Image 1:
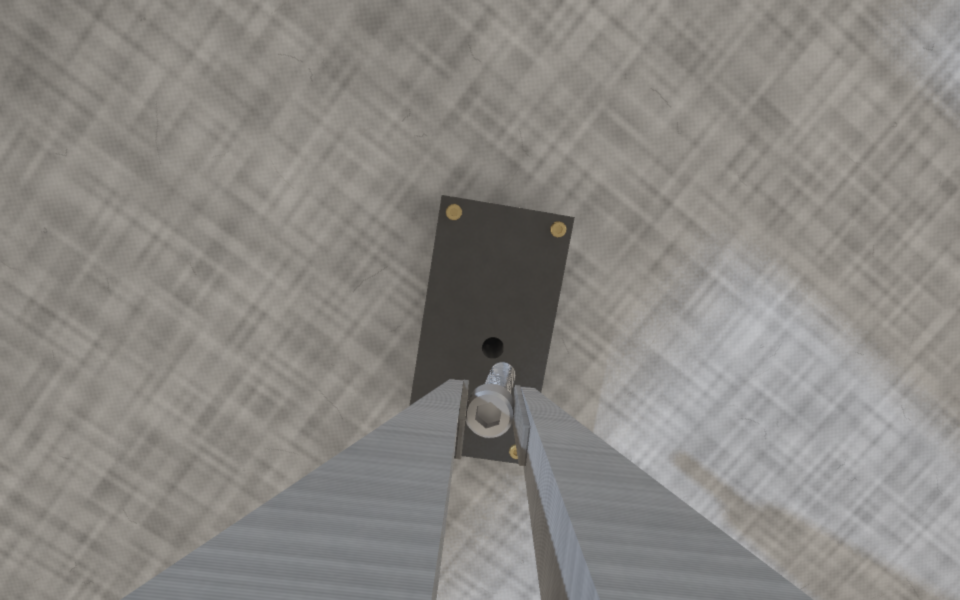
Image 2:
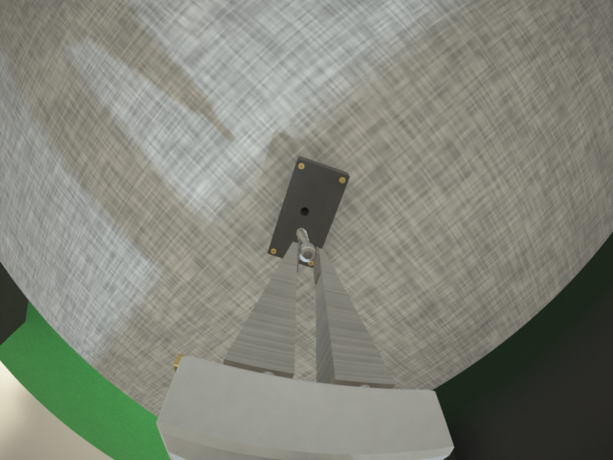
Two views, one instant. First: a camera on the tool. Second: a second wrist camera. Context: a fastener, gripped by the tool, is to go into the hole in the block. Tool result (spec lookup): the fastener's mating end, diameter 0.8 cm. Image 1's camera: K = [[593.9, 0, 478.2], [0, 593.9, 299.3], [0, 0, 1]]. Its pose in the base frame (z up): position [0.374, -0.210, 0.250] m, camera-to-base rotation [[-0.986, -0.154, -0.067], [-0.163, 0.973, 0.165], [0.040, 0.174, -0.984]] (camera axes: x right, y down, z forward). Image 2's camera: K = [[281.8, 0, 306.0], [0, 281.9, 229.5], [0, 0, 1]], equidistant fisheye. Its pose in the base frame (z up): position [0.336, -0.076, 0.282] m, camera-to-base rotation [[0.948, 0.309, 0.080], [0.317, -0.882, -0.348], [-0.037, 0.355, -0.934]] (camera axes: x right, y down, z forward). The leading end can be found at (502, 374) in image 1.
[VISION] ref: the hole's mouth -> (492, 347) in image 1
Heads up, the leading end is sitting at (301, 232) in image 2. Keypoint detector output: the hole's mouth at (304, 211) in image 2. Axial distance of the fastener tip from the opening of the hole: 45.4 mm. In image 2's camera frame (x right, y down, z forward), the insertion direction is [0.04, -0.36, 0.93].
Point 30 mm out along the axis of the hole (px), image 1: (498, 370)
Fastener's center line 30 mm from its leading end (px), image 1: (491, 405)
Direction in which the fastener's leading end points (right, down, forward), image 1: [0.14, -0.15, 0.98]
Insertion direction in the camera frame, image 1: [-0.04, -0.17, 0.98]
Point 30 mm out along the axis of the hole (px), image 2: (303, 222)
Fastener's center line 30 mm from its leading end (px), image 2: (306, 249)
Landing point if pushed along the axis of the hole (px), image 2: (303, 215)
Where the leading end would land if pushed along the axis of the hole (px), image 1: (493, 339)
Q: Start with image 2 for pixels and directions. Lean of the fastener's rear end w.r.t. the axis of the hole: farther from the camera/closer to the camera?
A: Farther
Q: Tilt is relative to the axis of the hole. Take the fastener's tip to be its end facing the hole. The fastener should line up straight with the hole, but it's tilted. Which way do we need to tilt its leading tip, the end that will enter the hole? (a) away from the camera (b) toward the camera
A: a
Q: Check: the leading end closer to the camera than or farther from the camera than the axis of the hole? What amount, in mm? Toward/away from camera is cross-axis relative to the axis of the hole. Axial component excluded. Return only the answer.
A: Farther, 3 mm
